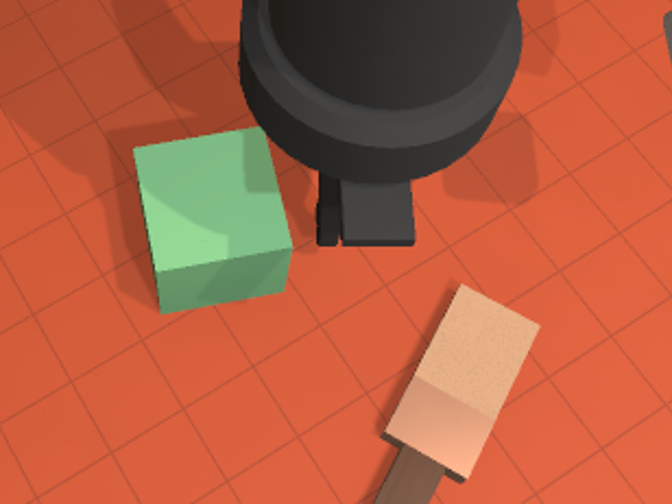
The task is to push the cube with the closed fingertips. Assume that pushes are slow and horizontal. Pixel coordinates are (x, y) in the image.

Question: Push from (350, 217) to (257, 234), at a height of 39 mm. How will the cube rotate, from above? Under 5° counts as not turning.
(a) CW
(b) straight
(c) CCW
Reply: a
